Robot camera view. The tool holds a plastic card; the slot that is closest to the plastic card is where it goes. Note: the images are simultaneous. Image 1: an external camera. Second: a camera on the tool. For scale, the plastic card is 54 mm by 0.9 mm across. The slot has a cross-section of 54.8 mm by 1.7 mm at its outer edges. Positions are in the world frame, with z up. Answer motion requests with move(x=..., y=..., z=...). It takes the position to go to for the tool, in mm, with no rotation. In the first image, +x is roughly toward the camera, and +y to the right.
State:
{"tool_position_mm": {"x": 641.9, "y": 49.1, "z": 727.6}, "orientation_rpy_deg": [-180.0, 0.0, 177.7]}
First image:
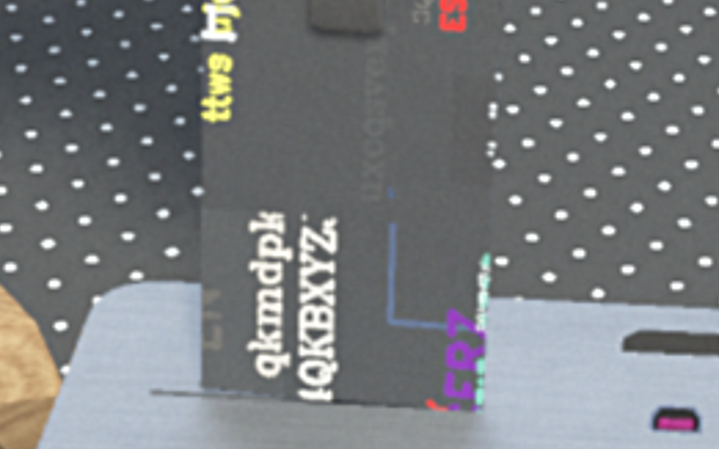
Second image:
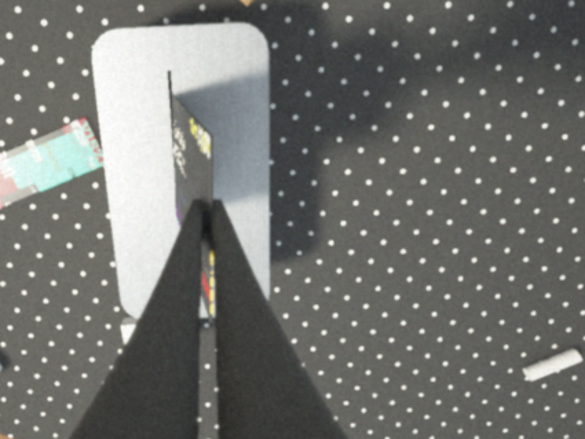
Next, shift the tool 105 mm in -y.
move(x=641.9, y=-55.9, z=727.6)
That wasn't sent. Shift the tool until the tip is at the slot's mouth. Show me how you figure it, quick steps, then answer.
Now at {"x": 641.9, "y": 49.1, "z": 727.6}
Move by {"x": -0.1, "y": -9.4, "z": -0.5}
x: 641.9 - 0.1 = 641.8
y: 49.1 - 9.4 = 39.7
z: 727.6 - 0.5 = 727.1
So: move(x=641.8, y=39.7, z=727.1)
